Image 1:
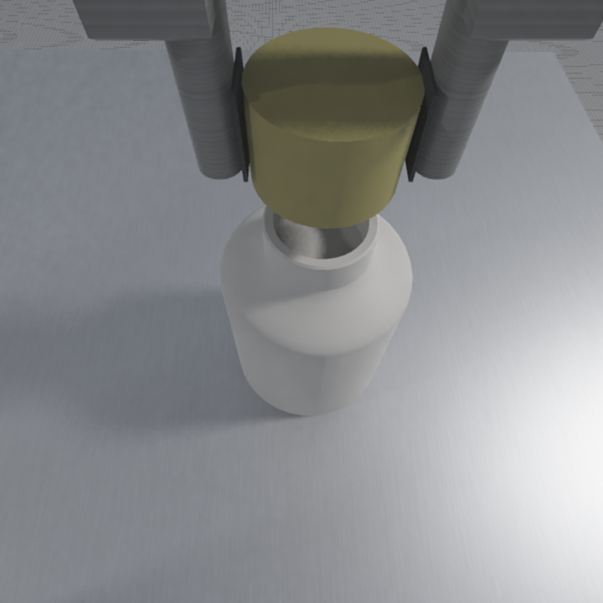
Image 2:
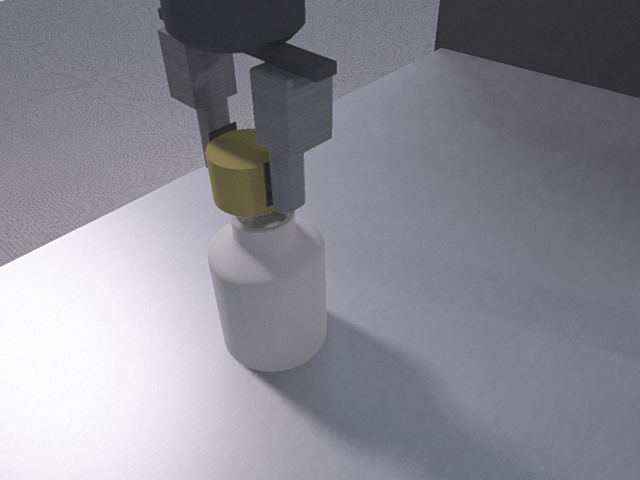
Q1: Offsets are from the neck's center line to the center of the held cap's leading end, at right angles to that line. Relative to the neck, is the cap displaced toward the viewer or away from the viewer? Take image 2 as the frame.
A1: Toward the viewer

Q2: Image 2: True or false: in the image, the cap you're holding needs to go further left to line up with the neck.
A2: False

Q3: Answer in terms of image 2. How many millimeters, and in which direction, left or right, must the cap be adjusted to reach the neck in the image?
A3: 4.5 mm, right

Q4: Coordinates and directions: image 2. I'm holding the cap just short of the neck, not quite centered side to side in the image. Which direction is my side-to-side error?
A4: Leftward.
